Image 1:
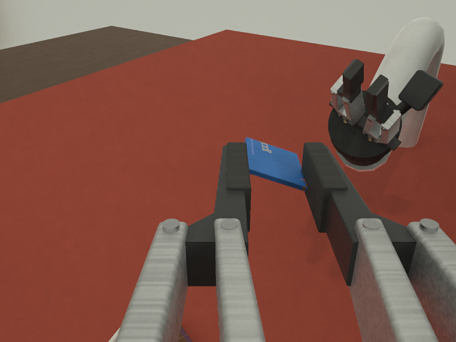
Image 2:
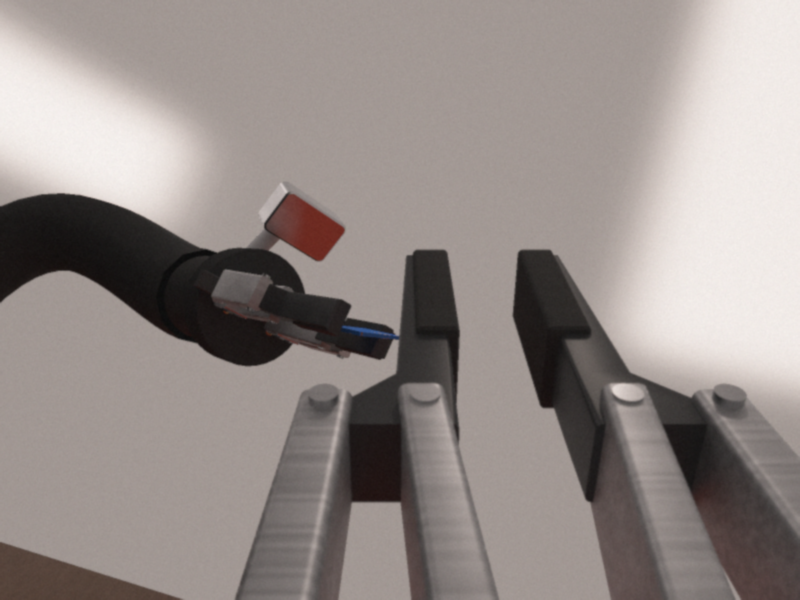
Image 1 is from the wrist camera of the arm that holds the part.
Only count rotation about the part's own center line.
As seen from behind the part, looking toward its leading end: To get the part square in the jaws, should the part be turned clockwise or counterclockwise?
Counterclockwise
